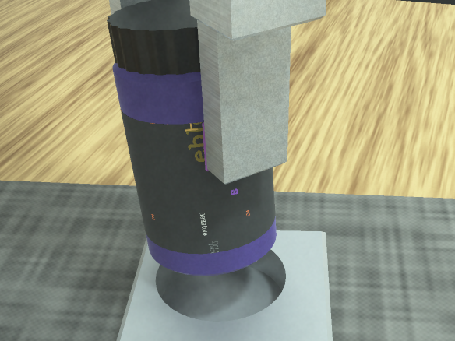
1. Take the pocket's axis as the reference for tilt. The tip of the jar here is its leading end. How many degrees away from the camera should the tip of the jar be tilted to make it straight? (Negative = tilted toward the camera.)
6°
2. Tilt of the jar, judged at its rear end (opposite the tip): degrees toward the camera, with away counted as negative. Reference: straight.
-6°
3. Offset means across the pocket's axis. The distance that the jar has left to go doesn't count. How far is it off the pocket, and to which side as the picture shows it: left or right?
2.1 mm to the left
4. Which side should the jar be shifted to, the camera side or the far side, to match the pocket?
The camera side, 7.6 mm.
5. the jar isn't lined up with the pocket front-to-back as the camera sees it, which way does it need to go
forward, toward the camera
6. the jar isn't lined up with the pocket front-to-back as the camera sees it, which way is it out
back, away from the camera
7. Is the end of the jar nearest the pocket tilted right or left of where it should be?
right
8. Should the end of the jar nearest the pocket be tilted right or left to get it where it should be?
left
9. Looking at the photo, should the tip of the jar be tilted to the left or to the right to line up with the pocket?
To the left.
